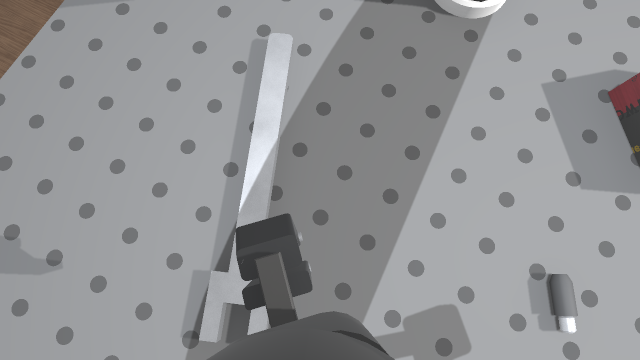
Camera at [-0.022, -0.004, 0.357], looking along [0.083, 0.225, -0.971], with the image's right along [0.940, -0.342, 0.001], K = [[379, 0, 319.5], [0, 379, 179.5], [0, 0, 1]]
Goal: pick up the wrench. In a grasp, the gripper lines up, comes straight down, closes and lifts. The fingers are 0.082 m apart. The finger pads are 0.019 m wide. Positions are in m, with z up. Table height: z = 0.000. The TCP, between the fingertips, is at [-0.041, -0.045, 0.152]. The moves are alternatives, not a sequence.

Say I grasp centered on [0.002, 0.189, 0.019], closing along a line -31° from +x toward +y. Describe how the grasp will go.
The fingers miss it, and close on air.

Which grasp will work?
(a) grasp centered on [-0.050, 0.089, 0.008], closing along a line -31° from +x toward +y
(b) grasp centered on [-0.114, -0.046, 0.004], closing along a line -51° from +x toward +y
(a)

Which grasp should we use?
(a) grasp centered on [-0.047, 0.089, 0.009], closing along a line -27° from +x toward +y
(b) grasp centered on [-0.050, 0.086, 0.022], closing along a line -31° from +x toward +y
(a)

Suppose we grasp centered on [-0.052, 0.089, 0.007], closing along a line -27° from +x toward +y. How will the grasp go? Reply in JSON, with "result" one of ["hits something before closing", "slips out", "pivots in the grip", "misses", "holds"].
{"result": "holds"}

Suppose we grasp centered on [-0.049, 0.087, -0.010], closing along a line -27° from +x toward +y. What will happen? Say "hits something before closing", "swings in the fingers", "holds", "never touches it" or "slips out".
hits something before closing

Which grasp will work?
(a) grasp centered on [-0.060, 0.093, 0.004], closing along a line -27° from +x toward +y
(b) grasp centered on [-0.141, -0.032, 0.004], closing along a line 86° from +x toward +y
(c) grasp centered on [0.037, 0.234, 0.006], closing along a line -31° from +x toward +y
(a)
